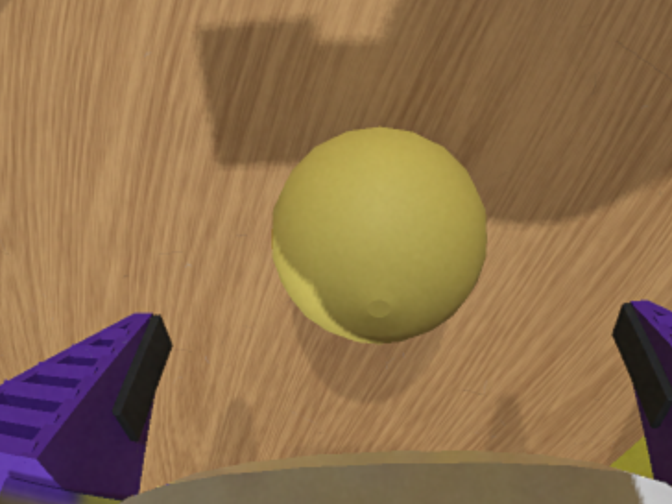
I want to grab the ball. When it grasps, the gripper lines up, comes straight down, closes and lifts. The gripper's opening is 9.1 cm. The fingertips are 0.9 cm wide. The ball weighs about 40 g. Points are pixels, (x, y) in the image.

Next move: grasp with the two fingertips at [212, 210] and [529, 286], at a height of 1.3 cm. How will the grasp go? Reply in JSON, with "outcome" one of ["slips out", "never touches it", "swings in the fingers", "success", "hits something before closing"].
{"outcome": "success"}
